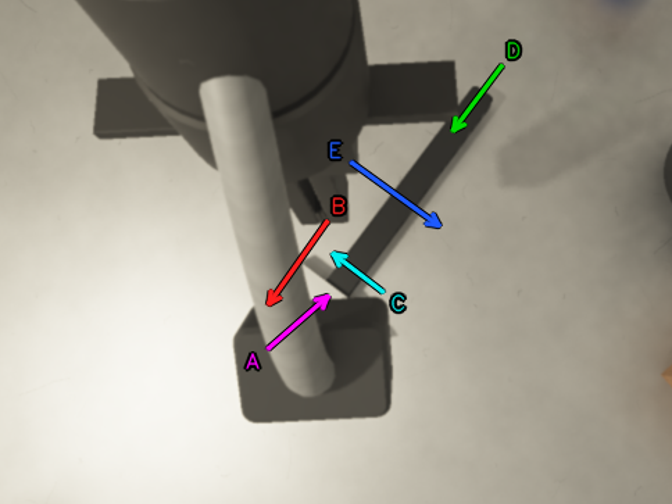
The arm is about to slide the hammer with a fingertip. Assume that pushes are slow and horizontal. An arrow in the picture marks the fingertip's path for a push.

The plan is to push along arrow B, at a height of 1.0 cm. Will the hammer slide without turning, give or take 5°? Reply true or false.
false
